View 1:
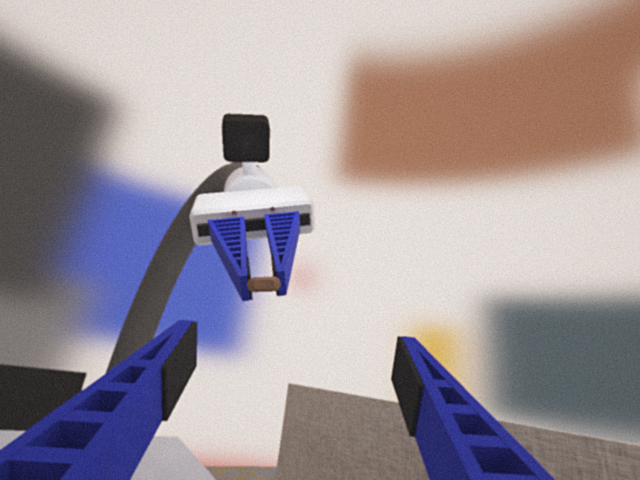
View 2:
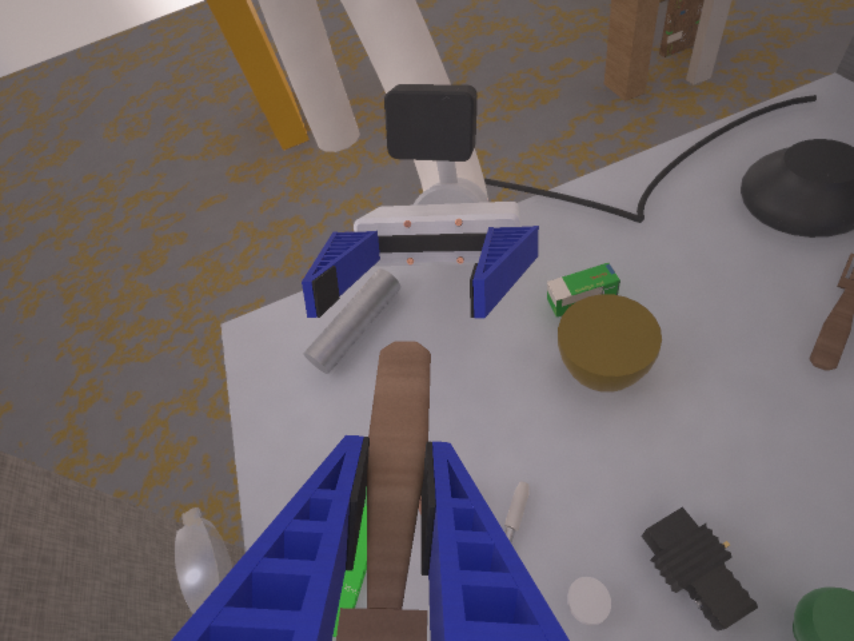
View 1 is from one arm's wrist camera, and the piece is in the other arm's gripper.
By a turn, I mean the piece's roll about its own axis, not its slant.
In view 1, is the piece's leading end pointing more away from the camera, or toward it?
Toward

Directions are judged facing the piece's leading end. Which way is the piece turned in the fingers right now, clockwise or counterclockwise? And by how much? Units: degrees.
Clockwise, 6°
